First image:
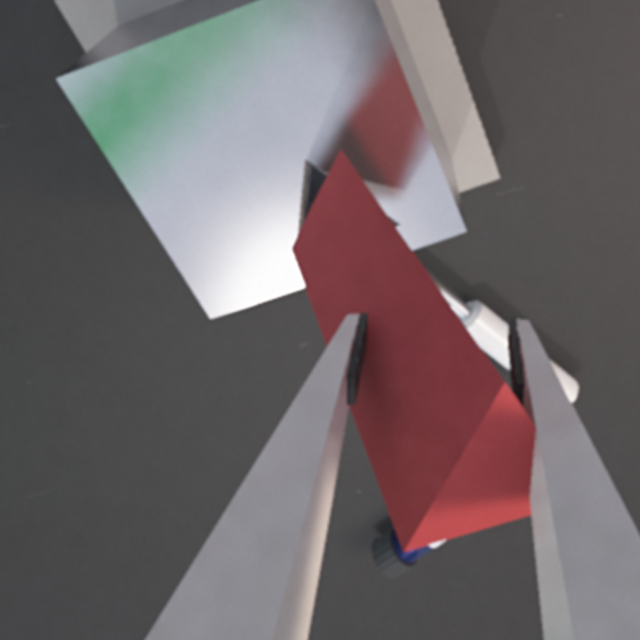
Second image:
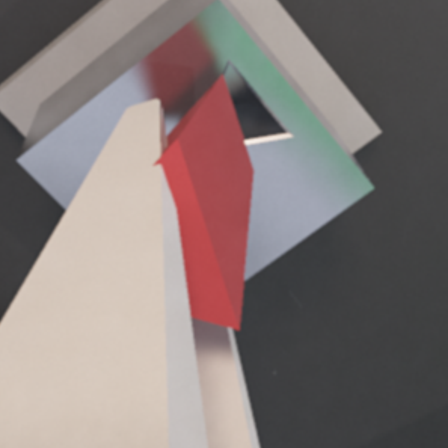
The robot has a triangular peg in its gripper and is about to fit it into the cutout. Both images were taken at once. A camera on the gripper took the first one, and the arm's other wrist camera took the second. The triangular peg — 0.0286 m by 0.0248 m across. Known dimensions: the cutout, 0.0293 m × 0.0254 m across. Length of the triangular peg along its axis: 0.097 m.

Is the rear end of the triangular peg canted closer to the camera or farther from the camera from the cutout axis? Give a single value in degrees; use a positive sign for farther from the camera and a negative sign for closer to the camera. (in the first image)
-8
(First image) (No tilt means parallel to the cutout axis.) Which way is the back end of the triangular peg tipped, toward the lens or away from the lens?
Toward the lens
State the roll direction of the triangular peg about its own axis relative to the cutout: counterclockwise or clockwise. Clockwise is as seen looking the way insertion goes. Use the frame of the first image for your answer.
Clockwise
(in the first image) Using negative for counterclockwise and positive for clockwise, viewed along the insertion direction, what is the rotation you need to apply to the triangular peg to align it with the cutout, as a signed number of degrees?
-21°
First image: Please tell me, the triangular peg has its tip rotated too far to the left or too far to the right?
Too far to the left.
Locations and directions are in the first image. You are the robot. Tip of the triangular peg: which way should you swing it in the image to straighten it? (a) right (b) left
a
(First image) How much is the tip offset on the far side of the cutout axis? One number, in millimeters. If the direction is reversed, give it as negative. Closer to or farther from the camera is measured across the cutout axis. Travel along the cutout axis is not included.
-8.8
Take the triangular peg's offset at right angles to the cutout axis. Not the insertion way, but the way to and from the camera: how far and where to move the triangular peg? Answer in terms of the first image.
8.8 mm farther from the camera
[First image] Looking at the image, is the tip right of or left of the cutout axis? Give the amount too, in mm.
Right, 2.6 mm
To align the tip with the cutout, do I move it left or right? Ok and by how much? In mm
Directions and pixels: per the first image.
Left, 2.6 mm
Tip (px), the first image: (344, 210)
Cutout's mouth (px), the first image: (333, 216)
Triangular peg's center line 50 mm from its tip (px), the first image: (402, 310)
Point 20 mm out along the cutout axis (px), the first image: (329, 256)
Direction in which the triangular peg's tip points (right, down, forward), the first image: [-0.33, -0.37, 0.87]
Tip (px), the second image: (210, 130)
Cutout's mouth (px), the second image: (237, 117)
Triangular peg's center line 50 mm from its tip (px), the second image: (190, 172)
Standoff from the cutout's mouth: 11.9 mm
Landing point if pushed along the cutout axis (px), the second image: (207, 114)
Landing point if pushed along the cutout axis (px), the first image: (346, 188)
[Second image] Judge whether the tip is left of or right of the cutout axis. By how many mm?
Left, 8.5 mm
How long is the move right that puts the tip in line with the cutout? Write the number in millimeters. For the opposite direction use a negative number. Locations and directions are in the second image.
+8.5
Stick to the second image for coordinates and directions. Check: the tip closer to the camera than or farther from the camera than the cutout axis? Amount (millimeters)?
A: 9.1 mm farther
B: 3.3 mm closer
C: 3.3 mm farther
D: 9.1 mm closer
B
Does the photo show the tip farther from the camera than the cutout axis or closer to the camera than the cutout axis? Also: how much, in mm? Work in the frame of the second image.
Closer, 3.3 mm
